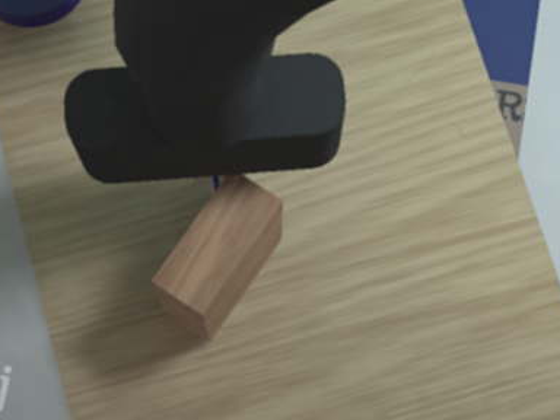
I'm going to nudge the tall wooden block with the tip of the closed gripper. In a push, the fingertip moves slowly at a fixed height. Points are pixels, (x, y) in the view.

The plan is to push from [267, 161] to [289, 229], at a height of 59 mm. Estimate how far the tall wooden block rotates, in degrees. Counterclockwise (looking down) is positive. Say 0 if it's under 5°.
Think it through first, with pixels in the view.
In the view, it goes mostly down.
The center of mass is at [220, 259]. Projected to the push's height, it's at [218, 246].
The push's line passes right of the center of mass.
Pushing down, right of the center of mass, turns it clockwise.
Answer: -25
